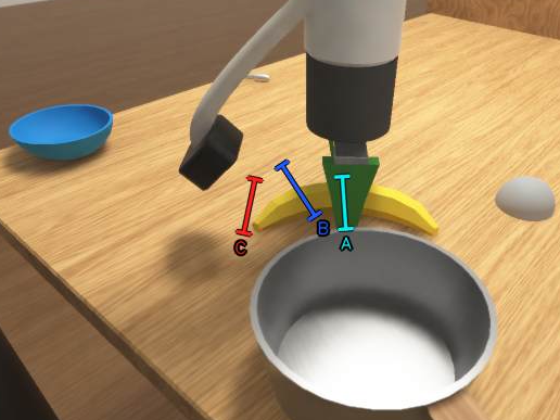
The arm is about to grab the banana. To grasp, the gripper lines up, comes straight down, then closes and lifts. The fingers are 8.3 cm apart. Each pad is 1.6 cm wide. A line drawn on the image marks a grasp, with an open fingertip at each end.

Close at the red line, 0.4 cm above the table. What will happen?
A finger catches its edge, and pushes it aside.
